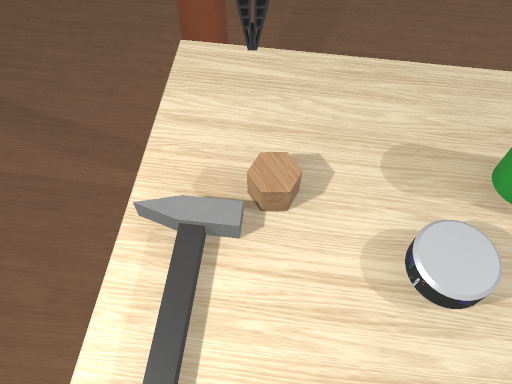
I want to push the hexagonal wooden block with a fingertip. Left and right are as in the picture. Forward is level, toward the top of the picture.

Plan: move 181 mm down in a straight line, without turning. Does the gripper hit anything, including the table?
Yes
